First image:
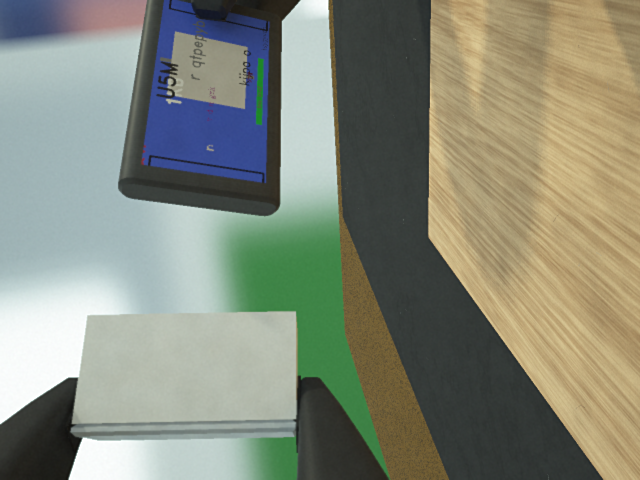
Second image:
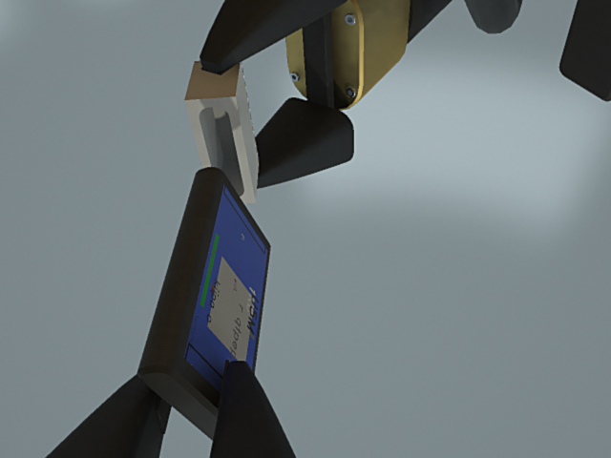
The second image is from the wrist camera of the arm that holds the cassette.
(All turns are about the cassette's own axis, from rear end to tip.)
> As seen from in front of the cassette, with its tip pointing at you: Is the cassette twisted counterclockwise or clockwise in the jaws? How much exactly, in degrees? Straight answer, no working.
20° clockwise
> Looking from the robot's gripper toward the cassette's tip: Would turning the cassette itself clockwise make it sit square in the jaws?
Yes
